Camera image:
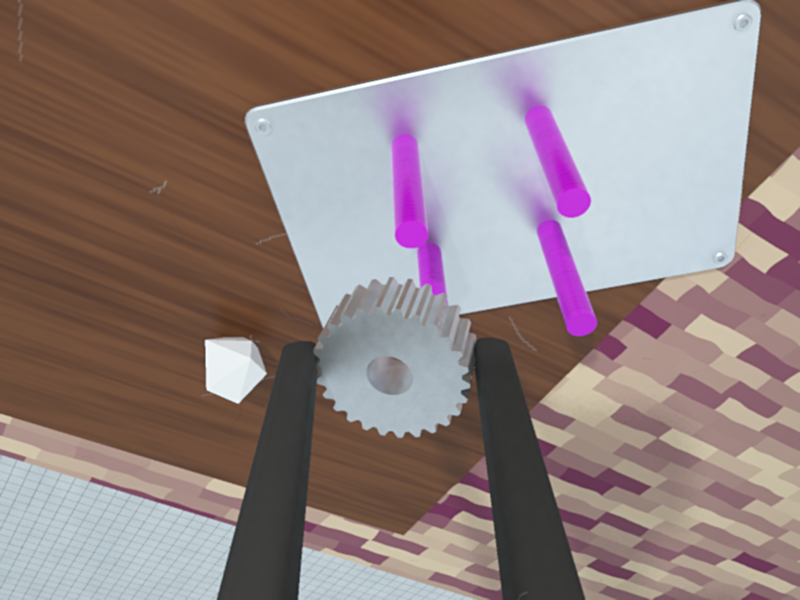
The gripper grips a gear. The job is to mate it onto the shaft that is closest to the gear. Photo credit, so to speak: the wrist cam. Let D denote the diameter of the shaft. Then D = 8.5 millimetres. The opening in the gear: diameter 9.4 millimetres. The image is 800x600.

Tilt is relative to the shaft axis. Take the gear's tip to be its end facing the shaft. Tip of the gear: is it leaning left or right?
Right.

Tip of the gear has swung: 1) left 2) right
2

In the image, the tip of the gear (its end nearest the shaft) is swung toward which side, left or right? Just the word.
right

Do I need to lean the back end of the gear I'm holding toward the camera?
No.

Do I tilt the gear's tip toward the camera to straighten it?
Yes.

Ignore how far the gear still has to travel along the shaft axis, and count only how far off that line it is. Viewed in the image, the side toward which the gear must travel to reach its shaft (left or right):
Right

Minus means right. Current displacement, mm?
3.7 mm
